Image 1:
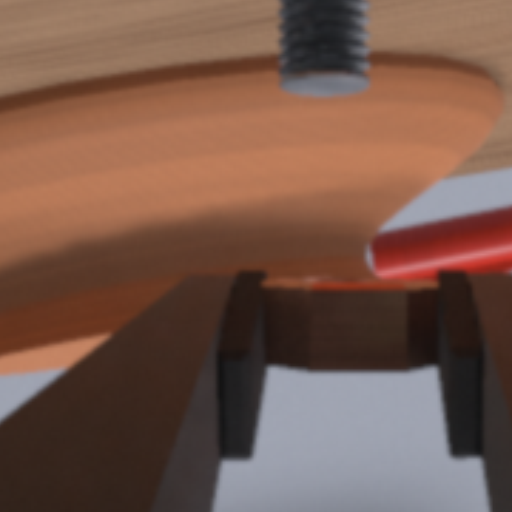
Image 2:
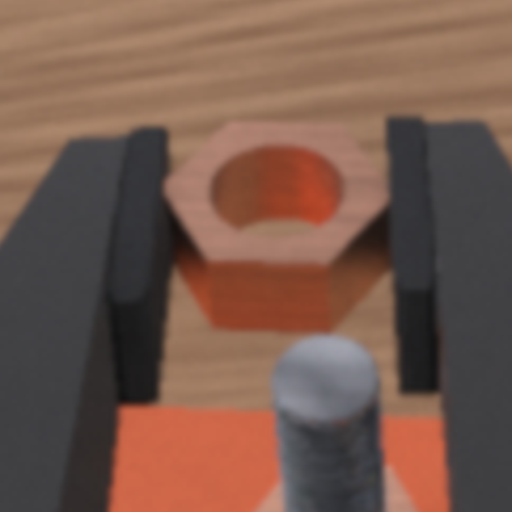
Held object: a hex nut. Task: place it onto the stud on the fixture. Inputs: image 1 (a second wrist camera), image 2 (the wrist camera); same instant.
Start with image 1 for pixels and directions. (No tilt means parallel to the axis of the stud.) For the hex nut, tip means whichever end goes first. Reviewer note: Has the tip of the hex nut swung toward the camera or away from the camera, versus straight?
The tip has swung 7° toward the camera.
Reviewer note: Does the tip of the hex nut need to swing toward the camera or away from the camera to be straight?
The tip needs to swing 7° away from the camera.
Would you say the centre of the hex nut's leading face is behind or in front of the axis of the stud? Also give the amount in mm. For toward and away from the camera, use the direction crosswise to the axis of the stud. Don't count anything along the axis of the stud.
in front, 1.9 mm
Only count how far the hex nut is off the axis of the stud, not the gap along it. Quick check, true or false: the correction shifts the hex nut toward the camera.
False
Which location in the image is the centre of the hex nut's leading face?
[352, 280]
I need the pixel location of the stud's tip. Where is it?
[324, 87]
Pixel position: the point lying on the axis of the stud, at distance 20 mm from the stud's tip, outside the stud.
[326, 408]
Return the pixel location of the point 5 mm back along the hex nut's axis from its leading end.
[351, 363]
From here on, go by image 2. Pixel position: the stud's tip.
[325, 376]
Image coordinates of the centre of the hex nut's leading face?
[281, 265]
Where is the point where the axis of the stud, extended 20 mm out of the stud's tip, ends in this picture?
[307, 134]
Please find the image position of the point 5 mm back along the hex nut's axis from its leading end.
[276, 191]
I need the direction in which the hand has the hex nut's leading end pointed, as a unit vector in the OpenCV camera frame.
[0.06, 0.72, 0.69]
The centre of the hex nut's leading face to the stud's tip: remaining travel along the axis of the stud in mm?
12.4 mm
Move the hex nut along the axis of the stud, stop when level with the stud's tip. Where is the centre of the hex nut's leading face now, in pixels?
[294, 407]
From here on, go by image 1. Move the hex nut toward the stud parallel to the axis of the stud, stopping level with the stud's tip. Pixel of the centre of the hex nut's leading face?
[350, 80]
